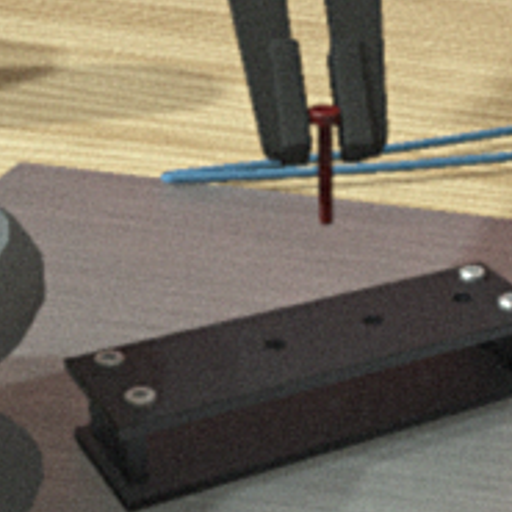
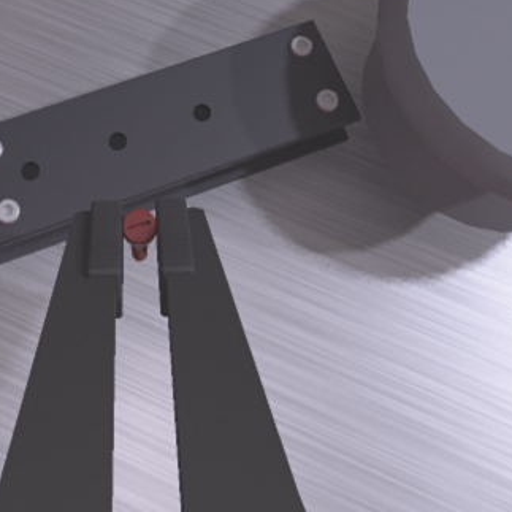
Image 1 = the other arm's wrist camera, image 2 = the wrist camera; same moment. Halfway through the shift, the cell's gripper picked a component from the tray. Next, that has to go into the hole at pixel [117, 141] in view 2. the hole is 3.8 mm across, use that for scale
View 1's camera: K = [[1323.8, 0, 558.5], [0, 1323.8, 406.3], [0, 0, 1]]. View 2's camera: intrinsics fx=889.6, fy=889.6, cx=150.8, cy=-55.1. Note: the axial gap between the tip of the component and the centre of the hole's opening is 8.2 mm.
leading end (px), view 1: (326, 222)
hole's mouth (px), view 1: (372, 320)
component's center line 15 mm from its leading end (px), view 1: (324, 144)
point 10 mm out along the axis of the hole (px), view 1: (373, 268)
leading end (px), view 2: (139, 253)
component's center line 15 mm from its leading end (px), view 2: (139, 234)
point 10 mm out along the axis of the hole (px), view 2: (116, 125)
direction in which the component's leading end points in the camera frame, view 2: [-0.01, 0.50, 0.86]
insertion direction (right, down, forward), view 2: [-0.01, 0.50, 0.86]
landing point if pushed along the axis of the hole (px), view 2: (139, 262)
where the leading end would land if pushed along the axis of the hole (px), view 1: (326, 262)
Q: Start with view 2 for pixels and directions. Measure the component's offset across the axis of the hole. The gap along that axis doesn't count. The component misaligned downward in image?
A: Yes
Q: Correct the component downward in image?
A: No
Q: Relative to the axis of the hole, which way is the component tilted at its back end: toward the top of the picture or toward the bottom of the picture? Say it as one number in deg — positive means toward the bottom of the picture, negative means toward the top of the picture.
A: 0
